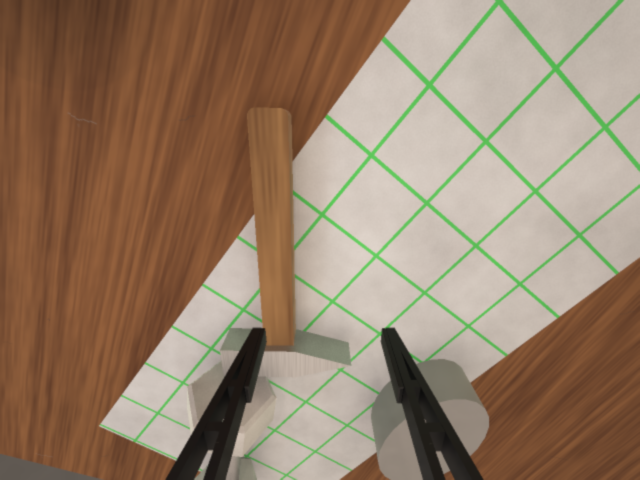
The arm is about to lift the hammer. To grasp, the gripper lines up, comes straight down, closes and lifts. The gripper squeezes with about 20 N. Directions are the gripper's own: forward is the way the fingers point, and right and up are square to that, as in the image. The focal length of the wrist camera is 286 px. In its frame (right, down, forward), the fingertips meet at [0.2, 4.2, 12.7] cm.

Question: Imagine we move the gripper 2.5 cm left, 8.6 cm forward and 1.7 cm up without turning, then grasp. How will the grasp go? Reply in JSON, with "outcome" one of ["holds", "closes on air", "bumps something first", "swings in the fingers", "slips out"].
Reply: {"outcome": "swings in the fingers"}
